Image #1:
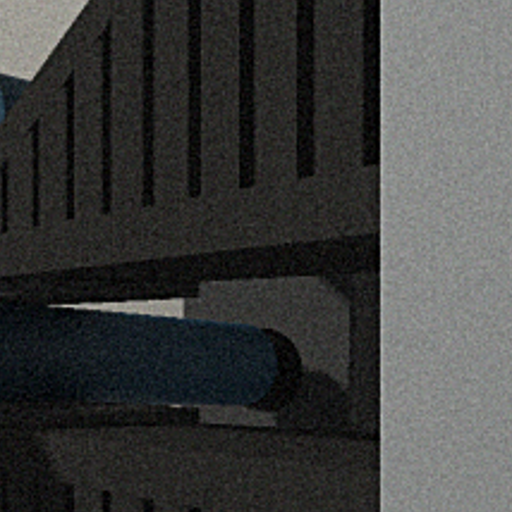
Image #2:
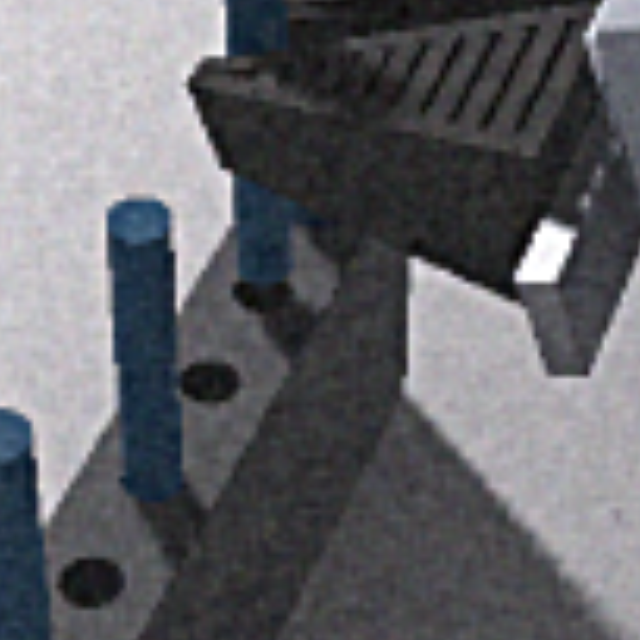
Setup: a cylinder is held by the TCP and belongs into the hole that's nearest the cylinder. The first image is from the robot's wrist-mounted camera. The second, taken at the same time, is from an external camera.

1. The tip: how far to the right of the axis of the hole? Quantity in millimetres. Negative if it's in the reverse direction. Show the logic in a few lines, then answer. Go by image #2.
Tip at (264, 265), hole at (263, 291)
Gap along the axis ≈ 5.0 mm
Pushed straight in, it lands at (264, 289)
Its miss has a component of 1.7 px to the right
Scale that way ≈ 6.36 px/mm
Offset = 1.7 / 6.36 = 0.3 mm
So: 0.3
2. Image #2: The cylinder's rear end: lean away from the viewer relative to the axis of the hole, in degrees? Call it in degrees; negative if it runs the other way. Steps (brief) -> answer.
If it were straight, the cylinder would be seen about 47° from end-on
It's seen about 49° from end-on
Its rear end leans 49 - 47 = 2° away from the viewer, so its tip points toward the viewer
So: 2
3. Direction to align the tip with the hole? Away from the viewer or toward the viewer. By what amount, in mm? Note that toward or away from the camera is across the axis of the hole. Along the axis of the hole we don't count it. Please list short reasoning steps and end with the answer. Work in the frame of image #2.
Image #2: tip at (264, 265), hole at (263, 291)
Image #1: tip at (240, 364), hole at (263, 370)
Let g be the gap along the axis, d the offset away from image #2's camera, and s the offset to the right in image #2
s ≈ 0.3 mm
In image #2 it looks 4.0 mm out along the axis: 0.72 g + 0.69 d = 4.0
In image #1 it looks -0.7 mm across the axis (down is positive): -0.93 d - 0.37 s = -0.7
Solving: g = 4.9 mm, d = 0.6 mm
So: 0.6 mm toward
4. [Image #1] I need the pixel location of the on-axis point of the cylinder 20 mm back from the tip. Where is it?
(131, 358)
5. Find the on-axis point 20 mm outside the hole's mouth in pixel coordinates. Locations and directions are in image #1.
(163, 370)
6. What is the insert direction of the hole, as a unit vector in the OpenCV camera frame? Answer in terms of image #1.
[0.67, 0.01, 0.74]
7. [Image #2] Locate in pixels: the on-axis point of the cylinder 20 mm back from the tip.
(261, 166)
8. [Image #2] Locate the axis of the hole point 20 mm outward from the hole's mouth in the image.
(262, 196)
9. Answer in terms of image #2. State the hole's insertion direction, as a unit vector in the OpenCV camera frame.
[-0.02, 0.73, 0.69]
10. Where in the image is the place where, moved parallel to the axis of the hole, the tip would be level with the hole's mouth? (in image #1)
(263, 364)
